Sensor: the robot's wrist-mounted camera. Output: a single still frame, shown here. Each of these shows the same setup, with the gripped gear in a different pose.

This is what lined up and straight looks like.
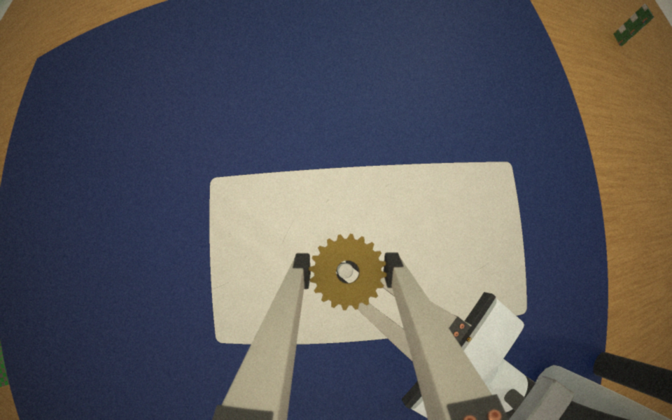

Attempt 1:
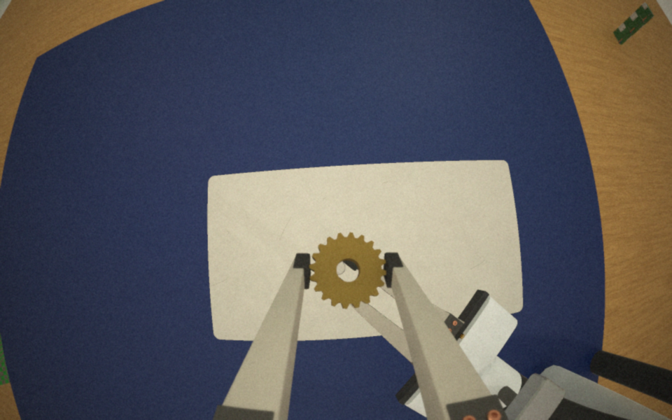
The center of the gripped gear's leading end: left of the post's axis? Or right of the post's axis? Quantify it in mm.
5 mm right

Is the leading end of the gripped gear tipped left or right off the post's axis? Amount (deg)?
3 deg left

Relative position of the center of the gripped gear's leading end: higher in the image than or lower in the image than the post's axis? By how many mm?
2 mm lower

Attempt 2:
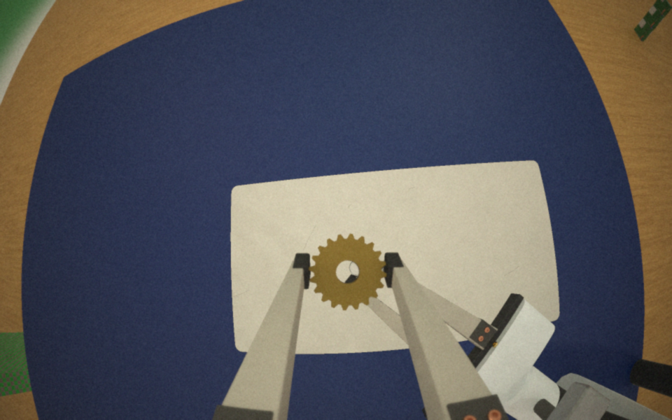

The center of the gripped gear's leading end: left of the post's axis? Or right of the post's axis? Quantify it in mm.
5 mm left

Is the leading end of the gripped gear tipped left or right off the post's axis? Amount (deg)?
6 deg left

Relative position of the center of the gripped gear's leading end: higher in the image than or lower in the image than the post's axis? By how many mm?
3 mm lower

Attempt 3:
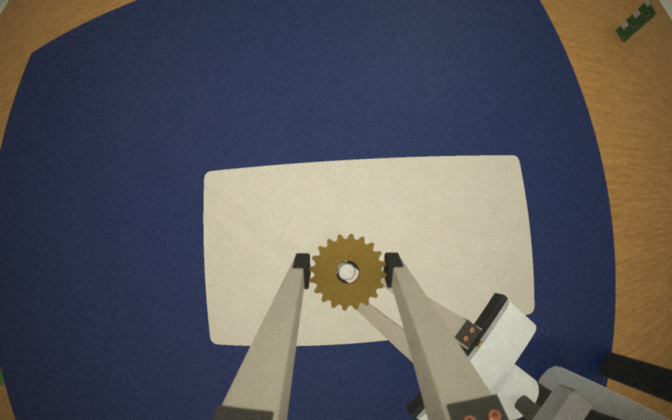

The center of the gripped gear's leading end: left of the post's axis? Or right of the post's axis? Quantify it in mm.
0 mm

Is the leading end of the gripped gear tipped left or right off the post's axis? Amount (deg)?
0 deg

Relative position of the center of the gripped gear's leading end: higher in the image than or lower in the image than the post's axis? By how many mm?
0 mm

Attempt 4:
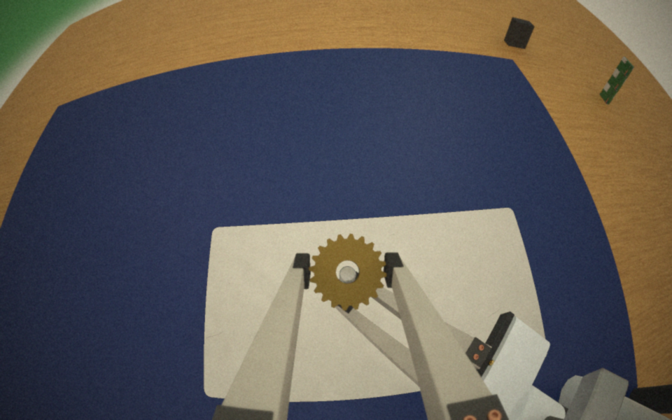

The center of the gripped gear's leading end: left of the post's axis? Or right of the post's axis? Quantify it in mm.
0 mm

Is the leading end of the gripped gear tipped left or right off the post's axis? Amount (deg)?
3 deg left

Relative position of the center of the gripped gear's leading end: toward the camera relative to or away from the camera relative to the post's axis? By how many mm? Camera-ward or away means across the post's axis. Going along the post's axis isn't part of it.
2 mm toward

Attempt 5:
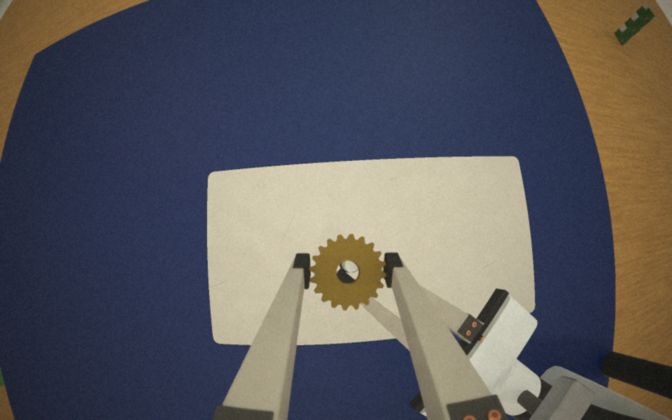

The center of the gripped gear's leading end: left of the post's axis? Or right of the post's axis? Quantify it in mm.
3 mm left

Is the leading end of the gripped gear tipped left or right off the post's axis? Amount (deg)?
3 deg left

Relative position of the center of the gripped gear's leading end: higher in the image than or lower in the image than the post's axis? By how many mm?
4 mm lower
